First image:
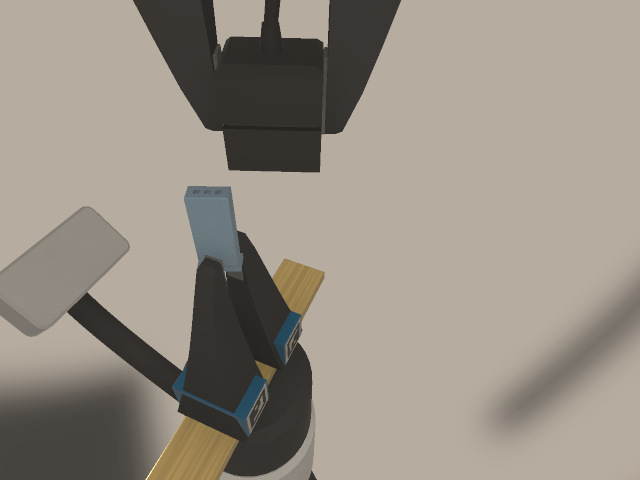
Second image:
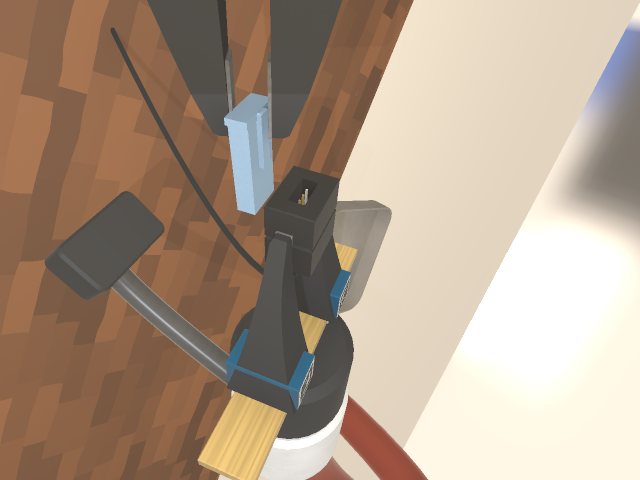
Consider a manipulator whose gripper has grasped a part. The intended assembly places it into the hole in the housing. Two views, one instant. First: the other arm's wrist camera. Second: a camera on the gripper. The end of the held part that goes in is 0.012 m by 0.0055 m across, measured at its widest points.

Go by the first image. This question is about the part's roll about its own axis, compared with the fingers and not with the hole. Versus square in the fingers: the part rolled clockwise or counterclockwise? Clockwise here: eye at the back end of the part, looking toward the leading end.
clockwise

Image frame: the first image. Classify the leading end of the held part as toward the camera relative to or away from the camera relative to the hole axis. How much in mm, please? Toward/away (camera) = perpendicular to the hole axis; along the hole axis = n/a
toward, 4 mm

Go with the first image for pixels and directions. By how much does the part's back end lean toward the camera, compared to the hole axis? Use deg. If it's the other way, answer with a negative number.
2

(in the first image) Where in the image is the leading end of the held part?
(207, 191)

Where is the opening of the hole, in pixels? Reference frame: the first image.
(276, 152)

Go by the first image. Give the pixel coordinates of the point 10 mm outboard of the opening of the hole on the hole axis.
(278, 181)

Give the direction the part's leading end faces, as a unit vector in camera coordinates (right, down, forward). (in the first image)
[0.02, -0.72, -0.70]

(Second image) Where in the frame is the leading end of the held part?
(256, 200)

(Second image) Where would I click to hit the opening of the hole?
(303, 191)

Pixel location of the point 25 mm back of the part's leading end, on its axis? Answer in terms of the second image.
(250, 123)

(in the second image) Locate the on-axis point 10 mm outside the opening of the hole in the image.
(304, 166)

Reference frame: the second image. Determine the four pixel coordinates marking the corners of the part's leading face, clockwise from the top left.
(257, 186), (274, 190), (255, 215), (237, 210)

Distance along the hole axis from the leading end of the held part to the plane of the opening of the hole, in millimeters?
8 mm

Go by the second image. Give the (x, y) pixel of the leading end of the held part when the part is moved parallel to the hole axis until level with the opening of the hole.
(257, 221)

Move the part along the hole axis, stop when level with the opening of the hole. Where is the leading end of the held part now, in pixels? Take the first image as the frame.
(202, 167)
